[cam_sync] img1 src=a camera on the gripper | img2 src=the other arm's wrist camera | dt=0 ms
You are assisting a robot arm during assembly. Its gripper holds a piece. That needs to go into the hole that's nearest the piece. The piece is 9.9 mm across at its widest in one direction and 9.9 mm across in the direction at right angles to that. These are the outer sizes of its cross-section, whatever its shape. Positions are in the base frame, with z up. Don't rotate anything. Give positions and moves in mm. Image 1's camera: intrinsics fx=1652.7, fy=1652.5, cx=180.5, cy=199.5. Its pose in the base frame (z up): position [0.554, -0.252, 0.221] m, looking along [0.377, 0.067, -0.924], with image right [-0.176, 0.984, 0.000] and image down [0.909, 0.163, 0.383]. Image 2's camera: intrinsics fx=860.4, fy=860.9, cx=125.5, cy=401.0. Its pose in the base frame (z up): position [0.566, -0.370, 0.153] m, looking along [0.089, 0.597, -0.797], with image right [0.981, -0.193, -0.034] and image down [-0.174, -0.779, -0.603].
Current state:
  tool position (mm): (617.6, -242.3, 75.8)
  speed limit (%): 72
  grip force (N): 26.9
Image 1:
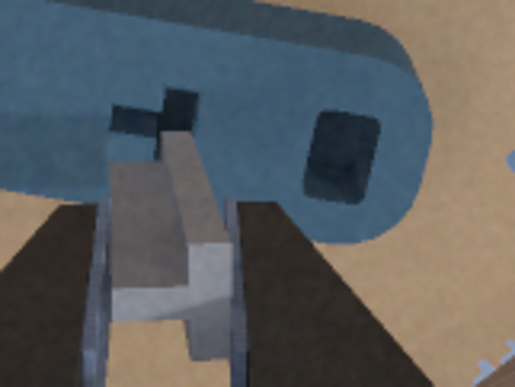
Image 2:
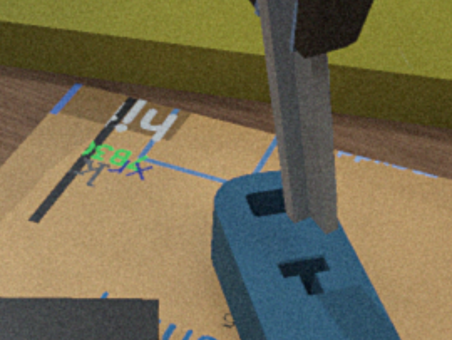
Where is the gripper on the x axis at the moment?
617.6 mm
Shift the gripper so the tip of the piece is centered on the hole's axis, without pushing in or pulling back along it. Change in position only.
(-0.1, -0.2, 0.0)
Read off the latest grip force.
26.9 N
